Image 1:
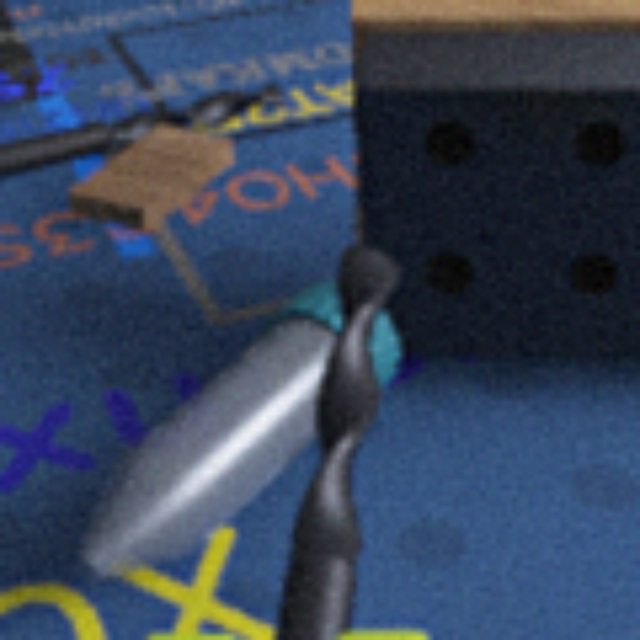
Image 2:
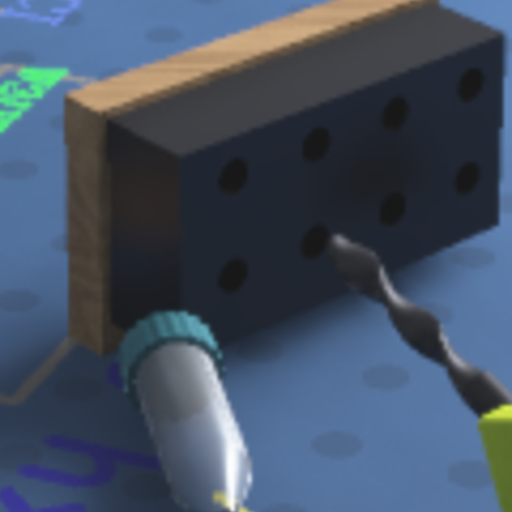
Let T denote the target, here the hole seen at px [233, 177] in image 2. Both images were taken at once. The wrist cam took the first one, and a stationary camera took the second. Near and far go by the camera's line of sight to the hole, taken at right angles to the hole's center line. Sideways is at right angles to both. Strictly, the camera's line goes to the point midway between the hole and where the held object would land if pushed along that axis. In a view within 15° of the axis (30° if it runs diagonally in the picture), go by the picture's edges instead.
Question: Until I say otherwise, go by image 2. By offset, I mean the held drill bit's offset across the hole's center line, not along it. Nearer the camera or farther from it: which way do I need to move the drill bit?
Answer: Farther from it.
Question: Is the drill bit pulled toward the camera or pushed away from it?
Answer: pulled
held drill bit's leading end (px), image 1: (369, 259)
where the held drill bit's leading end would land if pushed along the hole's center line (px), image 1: (382, 114)
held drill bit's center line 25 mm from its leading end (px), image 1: (345, 419)
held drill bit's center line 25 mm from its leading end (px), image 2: (414, 323)
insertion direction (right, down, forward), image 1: [0.04, -0.39, 0.92]
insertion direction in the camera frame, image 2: [-0.68, -0.28, 0.67]
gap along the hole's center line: 44 mm
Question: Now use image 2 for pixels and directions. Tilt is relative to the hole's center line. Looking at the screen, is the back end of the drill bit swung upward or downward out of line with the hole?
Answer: downward
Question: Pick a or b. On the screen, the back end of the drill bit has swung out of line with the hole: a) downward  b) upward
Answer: a
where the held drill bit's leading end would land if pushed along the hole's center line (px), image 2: (195, 170)
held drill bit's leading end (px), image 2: (337, 244)
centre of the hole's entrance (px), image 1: (449, 144)
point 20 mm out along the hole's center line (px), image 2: (297, 210)
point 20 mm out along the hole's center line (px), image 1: (450, 205)
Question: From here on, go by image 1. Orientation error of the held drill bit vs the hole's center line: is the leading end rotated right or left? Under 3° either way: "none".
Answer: right
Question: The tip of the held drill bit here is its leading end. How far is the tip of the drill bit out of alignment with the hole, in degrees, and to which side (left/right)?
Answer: 4 degrees, right
